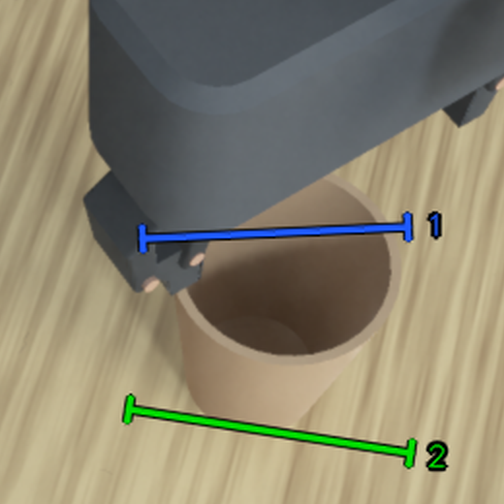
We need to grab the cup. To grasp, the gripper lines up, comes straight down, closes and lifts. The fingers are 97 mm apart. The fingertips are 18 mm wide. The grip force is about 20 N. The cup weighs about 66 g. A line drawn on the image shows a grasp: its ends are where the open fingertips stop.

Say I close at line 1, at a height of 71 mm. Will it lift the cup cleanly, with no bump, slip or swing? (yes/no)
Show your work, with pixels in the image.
Open fingertips: (142, 238) and (407, 226)
Way in: clear.
The fingers overlap it by 18 mm from their tips.
Width at the pads: 72 mm
Once gripped, the pads press on it about 20° from head-on.
Weight: about 66 g
Center of mass: (266, 325), 23 mm horizontally from the middle of where it's gripped
The pads can hold that.
Answer: yes
